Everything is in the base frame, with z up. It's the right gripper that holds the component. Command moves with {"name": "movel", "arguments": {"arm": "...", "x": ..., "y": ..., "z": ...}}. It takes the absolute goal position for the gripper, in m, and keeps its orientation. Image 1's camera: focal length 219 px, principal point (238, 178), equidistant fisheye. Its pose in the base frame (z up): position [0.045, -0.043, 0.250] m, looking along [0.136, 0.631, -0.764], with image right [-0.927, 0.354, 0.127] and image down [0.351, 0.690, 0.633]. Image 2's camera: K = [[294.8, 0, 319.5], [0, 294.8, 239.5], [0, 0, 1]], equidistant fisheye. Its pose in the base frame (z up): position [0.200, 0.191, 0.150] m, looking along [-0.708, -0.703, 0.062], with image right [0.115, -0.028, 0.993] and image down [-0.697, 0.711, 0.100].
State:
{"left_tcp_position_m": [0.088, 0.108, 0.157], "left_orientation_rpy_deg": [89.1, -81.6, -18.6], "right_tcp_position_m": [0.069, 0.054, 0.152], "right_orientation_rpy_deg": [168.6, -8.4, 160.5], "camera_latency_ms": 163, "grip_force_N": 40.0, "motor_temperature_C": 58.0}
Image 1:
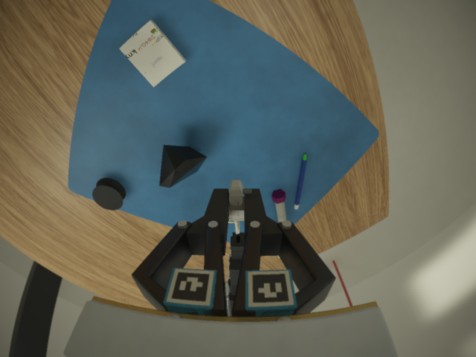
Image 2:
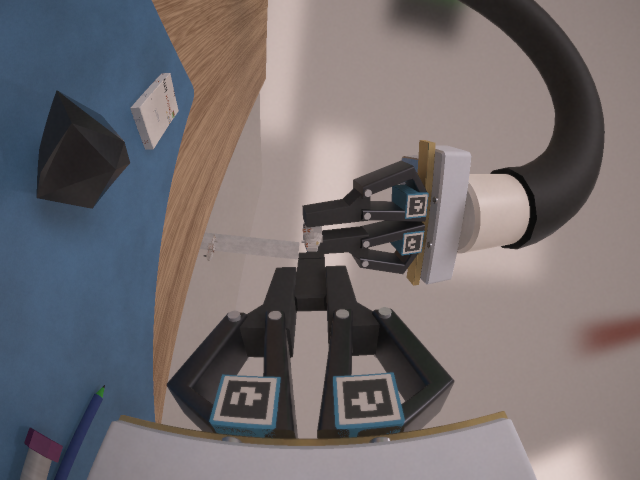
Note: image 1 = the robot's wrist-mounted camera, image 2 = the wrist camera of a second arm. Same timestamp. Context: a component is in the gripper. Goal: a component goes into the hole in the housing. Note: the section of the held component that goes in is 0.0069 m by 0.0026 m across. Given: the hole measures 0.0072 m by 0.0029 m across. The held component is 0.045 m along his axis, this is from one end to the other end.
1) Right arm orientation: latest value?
[168.6, -8.4, 160.5]

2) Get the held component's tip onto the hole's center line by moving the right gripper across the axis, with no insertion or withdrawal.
{"name": "movel", "arguments": {"arm": "right", "x": 0.069, "y": 0.054, "z": 0.152}}
